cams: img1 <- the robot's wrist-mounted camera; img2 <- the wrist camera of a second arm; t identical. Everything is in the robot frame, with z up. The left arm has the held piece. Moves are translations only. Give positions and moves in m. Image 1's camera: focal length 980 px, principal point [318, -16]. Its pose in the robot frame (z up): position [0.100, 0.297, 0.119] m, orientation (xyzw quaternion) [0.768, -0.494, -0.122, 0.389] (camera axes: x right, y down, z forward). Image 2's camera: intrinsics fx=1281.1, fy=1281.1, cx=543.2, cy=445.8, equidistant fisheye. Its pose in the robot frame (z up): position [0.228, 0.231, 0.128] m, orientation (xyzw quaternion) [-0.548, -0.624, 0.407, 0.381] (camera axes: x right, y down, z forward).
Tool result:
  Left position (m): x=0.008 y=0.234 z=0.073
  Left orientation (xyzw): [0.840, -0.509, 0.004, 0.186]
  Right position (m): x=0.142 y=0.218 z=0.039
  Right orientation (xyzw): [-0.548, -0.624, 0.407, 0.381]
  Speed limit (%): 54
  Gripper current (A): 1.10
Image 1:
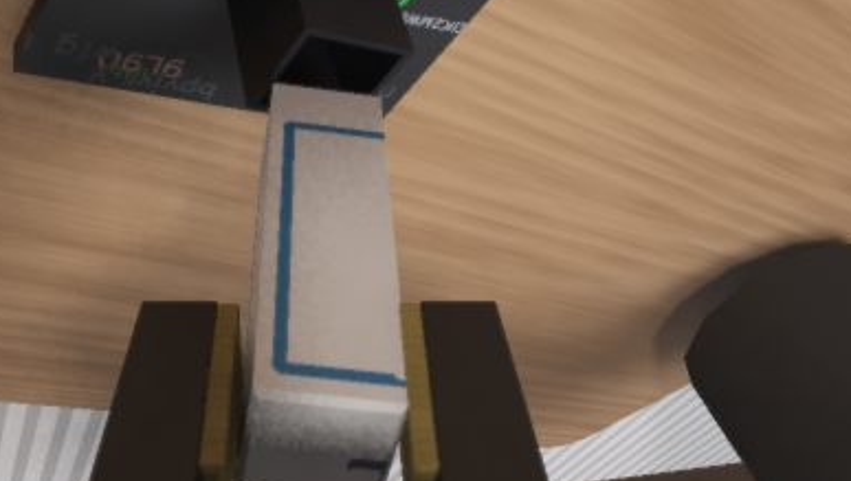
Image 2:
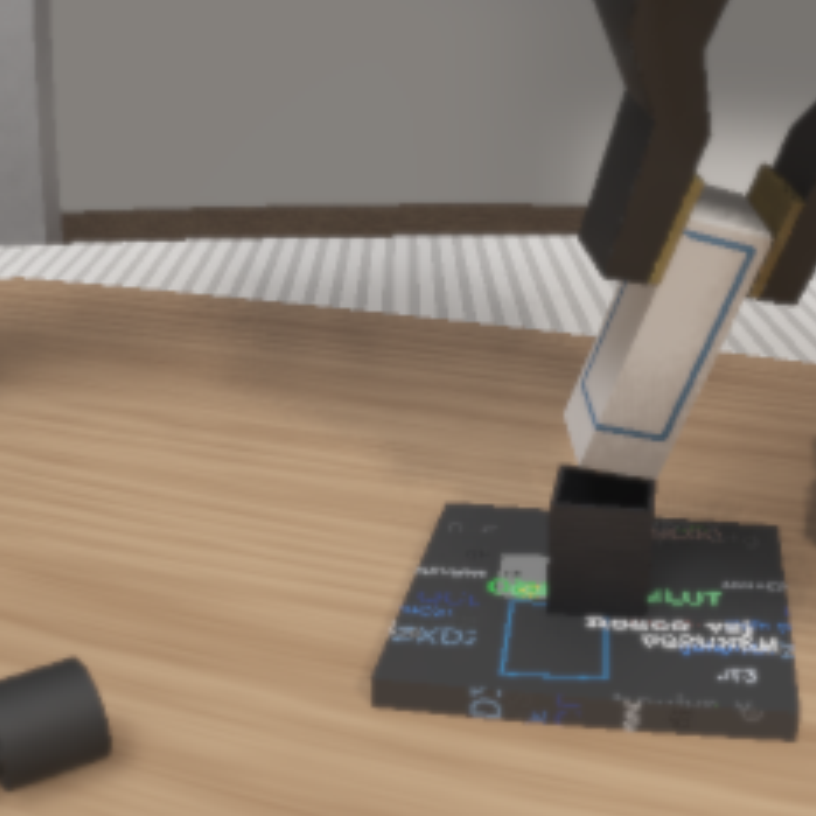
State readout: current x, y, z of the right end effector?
x=0.142 y=0.218 z=0.039
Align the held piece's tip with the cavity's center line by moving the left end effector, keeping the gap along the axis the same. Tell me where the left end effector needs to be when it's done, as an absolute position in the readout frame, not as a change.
x=0.014 y=0.234 z=0.073
